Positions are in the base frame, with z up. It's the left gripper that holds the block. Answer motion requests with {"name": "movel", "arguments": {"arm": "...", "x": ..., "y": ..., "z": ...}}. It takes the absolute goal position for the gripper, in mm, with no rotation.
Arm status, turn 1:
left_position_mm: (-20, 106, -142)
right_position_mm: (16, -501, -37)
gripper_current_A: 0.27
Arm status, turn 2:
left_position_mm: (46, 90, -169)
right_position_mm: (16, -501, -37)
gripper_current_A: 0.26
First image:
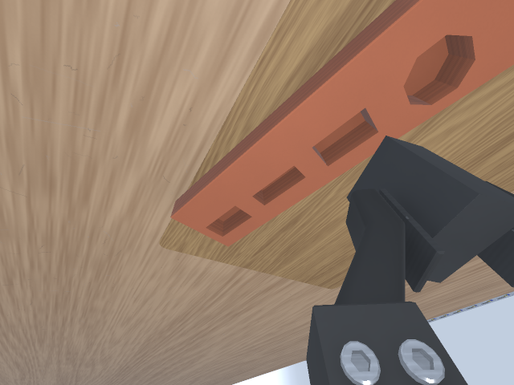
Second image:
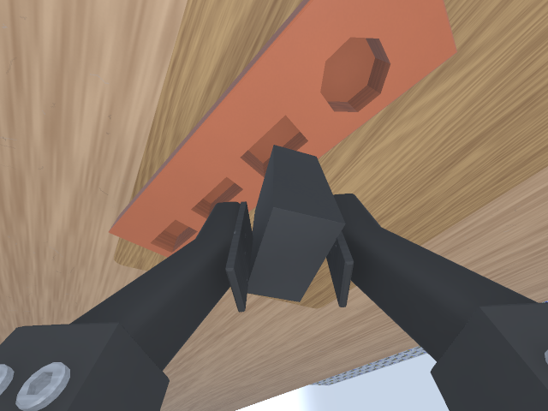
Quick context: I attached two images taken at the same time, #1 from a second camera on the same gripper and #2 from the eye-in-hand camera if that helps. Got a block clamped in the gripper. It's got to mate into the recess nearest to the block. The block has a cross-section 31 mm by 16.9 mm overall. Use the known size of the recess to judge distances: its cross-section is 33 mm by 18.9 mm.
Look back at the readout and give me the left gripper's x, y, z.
(46, 90, -169)

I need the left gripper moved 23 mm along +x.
{"name": "movel", "arguments": {"arm": "left", "x": 69, "y": 90, "z": -169}}

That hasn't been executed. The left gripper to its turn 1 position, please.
{"name": "movel", "arguments": {"arm": "left", "x": -20, "y": 106, "z": -142}}
